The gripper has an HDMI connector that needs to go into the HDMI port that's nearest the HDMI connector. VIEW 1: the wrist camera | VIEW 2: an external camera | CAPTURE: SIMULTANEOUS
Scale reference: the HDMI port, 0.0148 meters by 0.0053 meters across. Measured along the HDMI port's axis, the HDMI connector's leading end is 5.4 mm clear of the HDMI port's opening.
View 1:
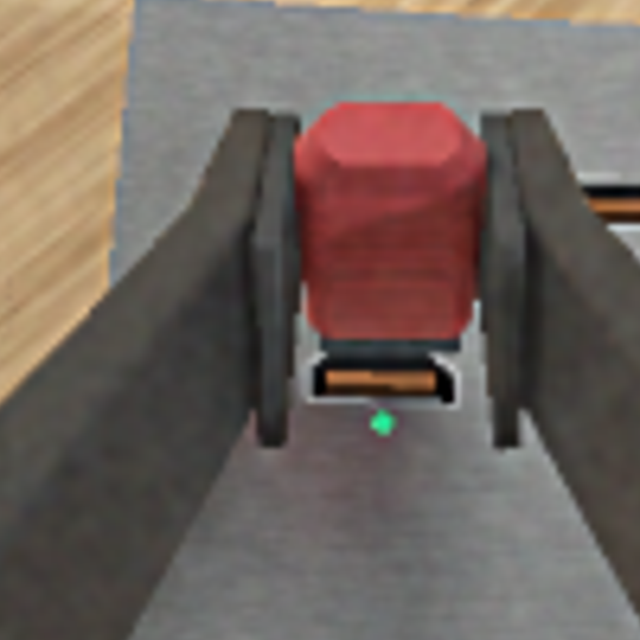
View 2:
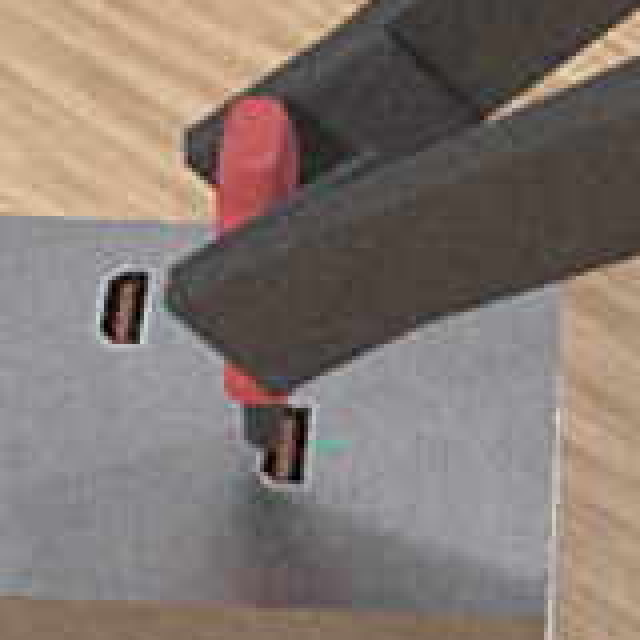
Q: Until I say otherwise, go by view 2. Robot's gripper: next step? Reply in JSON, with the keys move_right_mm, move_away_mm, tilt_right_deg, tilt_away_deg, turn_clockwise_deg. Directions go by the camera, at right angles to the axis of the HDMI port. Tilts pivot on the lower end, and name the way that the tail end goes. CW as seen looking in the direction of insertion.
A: {"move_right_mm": 2.2, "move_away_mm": -0.3, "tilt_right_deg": 1, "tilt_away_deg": 7, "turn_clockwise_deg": 0}
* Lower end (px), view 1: [389, 337]
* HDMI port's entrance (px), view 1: [382, 376]
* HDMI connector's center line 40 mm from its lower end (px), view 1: [389, 157]
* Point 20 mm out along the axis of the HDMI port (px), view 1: [407, 300]
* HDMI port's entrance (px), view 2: [285, 444]
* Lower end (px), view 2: [266, 408]
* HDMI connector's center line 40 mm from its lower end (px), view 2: [256, 162]
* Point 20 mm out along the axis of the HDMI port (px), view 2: [282, 313]
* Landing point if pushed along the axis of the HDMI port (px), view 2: [266, 443]
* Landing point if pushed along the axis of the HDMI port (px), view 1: [383, 357]

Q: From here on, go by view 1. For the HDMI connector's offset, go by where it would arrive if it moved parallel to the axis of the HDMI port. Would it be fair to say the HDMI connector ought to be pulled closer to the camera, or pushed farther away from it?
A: pulled

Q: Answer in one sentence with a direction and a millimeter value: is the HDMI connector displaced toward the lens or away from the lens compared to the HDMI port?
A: It is displaced 2.2 mm away from the lens.
